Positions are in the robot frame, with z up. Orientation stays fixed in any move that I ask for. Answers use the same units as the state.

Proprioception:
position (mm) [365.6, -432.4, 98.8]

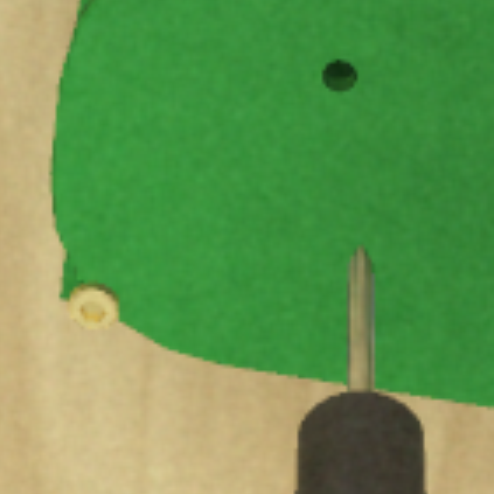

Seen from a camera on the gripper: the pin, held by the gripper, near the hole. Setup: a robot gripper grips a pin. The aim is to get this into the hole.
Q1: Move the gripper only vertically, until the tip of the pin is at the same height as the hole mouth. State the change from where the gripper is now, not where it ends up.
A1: [0.0, 0.0, -26.0]
